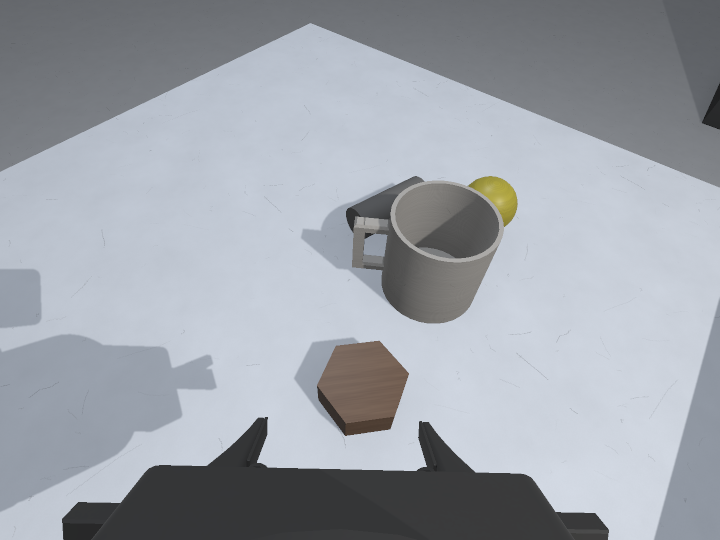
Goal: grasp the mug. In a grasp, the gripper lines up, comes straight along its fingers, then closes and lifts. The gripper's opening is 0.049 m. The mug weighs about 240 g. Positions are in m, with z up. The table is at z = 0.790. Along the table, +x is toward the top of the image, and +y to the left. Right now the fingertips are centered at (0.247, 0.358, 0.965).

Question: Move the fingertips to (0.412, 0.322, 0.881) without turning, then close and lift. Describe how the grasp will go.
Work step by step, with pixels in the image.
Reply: Open fingertips: (362, 229) and (430, 232)
Their height above the table: 0.091 m
Way in: clear.
Between the pads: nothing. They close 0.005 m to the side of it.
Answer: The fingers miss it, and close on air.

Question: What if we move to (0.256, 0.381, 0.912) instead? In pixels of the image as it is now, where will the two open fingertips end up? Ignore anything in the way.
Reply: (231, 442) and (344, 444)

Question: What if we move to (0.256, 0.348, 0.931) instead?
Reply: (307, 428) and (427, 432)

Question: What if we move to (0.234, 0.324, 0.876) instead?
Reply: (358, 511) and (460, 513)
